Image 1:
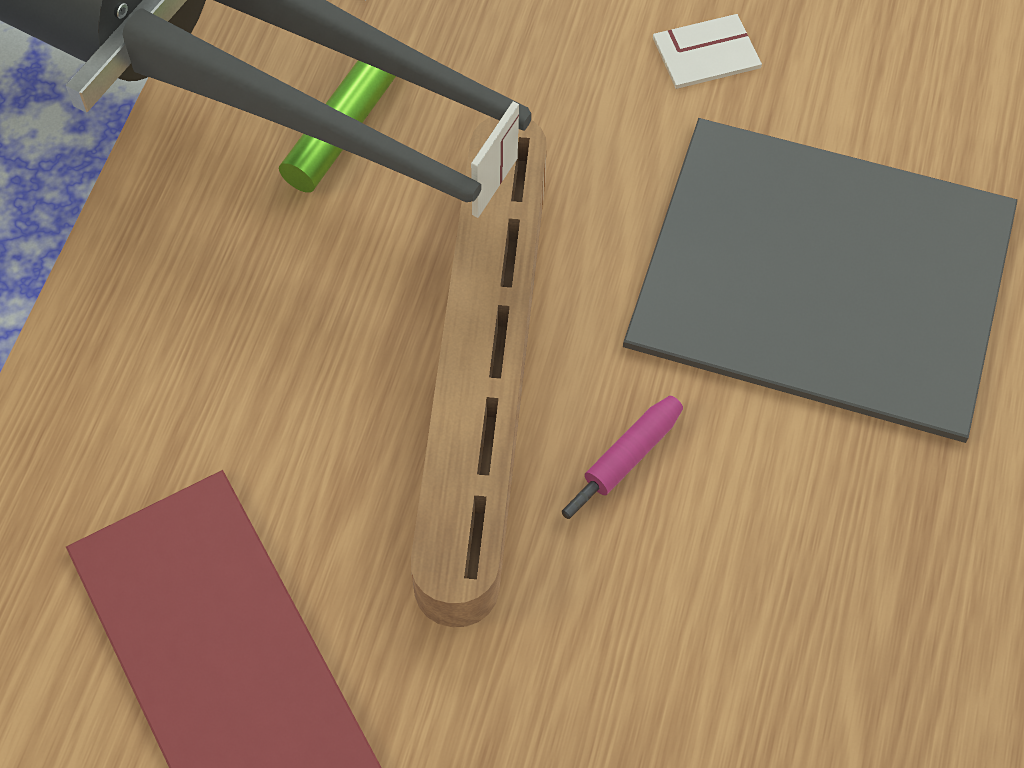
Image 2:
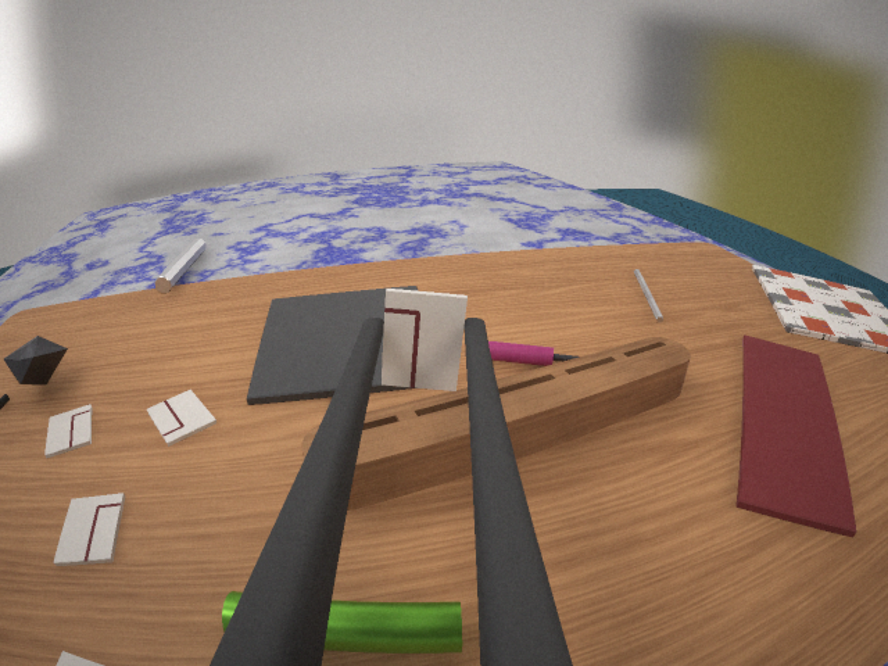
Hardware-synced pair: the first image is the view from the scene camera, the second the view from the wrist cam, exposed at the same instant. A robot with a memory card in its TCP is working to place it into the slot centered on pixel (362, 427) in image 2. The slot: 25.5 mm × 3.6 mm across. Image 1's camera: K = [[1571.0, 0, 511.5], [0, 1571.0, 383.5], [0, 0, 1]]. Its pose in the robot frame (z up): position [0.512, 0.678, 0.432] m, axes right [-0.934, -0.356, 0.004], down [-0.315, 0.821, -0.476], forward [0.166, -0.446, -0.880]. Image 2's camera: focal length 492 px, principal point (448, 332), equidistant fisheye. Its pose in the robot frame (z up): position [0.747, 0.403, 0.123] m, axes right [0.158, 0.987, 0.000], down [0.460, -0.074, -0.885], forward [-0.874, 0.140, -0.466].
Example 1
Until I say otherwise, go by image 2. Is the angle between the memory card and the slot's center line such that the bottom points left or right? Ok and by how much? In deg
left, 6°
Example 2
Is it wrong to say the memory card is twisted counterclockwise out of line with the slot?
Yes
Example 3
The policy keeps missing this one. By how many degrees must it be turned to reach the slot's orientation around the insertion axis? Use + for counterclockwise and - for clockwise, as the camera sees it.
24°
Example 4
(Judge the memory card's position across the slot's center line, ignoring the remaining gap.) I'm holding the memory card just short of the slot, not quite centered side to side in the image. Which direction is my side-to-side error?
Rightward.
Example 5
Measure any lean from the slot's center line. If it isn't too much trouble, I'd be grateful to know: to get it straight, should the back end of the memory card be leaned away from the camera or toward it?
Toward
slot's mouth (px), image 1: (520, 169)
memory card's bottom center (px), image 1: (494, 186)
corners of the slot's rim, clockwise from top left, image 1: (518, 137), (529, 138), (522, 202), (510, 201)
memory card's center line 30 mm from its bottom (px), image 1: (495, 136)
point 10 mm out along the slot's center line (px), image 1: (520, 150)
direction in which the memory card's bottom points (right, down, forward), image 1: [-0.01, 0.37, 0.93]
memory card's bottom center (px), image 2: (418, 386)
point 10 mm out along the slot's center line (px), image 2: (359, 403)
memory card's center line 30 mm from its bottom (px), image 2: (426, 299)
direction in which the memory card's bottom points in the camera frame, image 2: [-0.10, 0.91, 0.40]
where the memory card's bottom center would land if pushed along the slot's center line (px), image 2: (420, 424)
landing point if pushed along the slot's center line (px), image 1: (495, 215)
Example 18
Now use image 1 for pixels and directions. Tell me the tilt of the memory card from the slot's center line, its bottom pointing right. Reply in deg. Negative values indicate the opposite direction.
-1
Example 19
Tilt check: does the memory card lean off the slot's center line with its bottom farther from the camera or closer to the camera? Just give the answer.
farther
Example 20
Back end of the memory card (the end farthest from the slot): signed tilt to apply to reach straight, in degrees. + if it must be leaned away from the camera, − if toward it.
7°
